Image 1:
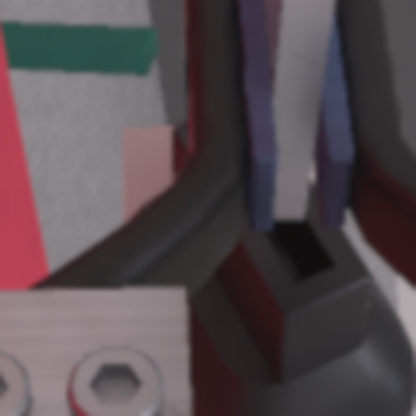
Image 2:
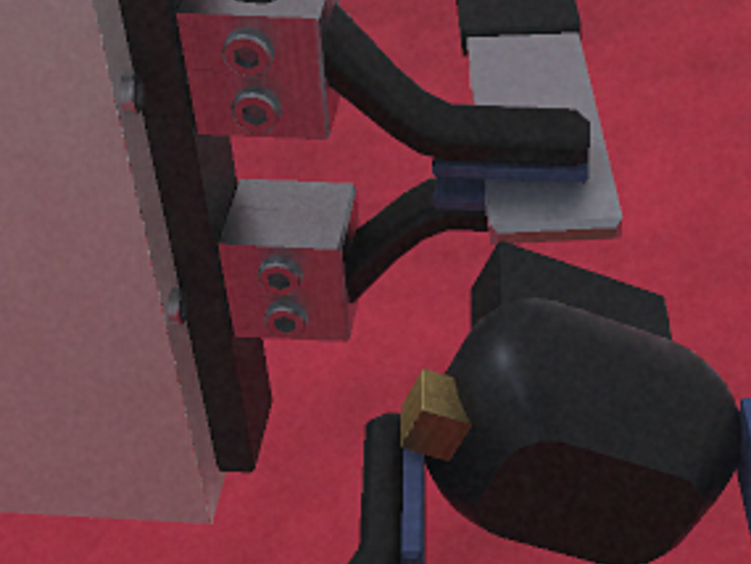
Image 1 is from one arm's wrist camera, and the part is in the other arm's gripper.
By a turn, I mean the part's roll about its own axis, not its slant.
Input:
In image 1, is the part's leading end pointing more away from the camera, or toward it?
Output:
Toward
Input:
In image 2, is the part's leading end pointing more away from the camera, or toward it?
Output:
Away
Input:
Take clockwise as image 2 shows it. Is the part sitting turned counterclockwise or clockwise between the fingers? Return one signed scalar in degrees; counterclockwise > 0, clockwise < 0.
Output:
-25
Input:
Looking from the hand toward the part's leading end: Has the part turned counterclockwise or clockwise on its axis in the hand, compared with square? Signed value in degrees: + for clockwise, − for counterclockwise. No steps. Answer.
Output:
25
